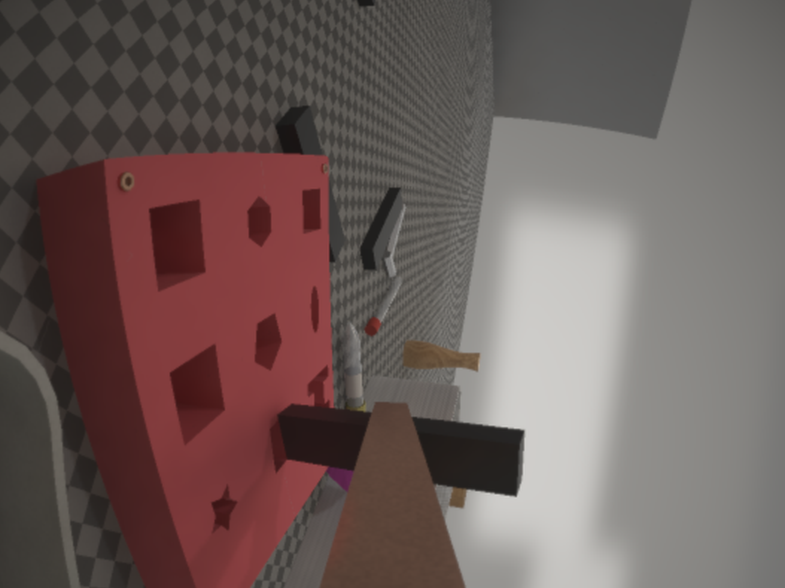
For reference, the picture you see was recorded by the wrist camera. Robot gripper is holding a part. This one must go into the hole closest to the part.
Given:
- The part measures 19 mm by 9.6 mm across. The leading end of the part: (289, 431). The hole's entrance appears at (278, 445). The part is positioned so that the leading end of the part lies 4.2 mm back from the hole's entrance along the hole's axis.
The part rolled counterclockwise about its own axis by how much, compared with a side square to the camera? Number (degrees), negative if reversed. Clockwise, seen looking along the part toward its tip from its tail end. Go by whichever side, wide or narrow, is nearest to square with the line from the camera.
+33

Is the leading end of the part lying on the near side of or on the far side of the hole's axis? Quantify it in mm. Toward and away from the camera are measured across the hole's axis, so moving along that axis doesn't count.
Near side, 1.8 mm

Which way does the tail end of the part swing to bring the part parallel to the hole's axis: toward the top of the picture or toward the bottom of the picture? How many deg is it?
Down, 1 deg

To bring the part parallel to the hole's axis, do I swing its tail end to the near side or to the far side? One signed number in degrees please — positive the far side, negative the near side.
+11

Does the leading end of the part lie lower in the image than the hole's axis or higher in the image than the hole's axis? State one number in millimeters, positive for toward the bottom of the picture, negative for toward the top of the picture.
-5.7

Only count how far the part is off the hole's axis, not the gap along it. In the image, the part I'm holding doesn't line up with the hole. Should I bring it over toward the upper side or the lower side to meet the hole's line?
lower
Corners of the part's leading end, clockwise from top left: (277, 414), (291, 403), (300, 447), (287, 459)
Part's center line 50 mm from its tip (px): (413, 448)
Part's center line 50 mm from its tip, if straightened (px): (419, 451)
